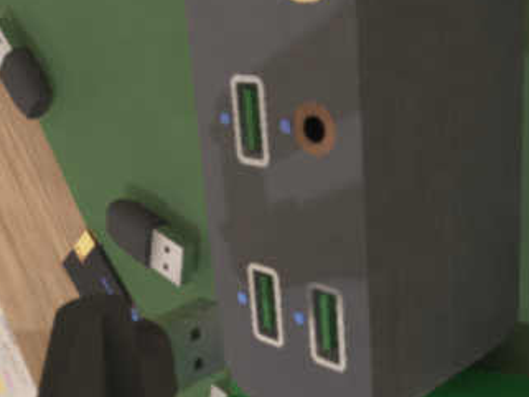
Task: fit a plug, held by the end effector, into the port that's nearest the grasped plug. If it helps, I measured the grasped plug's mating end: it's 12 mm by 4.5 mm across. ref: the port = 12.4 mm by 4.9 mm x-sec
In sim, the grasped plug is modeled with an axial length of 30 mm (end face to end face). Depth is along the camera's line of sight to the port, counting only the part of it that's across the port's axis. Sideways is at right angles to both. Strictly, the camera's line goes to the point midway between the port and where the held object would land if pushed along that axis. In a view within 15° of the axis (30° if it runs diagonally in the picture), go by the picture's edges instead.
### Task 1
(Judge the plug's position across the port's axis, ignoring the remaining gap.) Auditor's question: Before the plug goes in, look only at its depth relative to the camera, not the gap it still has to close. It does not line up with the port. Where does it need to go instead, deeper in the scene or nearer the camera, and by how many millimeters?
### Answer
Nearer the camera, 1 mm
